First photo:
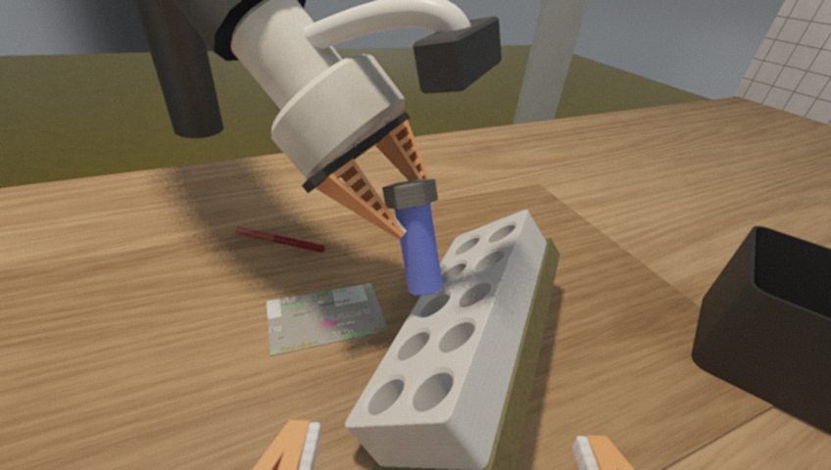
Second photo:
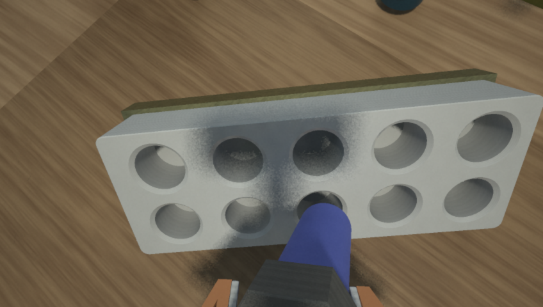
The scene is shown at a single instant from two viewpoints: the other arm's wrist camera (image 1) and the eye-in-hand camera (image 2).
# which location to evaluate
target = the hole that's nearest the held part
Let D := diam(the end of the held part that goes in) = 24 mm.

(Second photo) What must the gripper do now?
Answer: Tilt the held part's tail end 12° to the right and 22° away from the viewer, pivoting on its tip. Shift the held part 0.7 mm to the left and 2.2 mm away from the viewer. Then push it straight in.
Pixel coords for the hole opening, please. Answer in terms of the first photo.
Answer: (433, 303)
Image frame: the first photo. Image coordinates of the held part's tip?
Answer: (425, 289)
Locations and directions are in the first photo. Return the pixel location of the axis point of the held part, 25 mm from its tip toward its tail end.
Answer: (420, 254)
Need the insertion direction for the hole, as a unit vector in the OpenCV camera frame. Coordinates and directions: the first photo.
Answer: [0.55, 0.79, 0.26]
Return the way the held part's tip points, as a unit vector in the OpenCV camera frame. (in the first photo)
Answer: [0.16, 0.96, 0.22]
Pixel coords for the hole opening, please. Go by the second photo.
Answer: (320, 213)
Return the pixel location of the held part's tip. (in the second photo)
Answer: (325, 226)
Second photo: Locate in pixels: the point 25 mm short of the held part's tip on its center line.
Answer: (318, 252)
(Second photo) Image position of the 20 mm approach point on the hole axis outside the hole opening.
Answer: (327, 241)
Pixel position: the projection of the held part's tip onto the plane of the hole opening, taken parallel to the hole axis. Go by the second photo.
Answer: (320, 209)
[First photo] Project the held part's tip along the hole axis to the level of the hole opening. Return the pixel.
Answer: (435, 303)
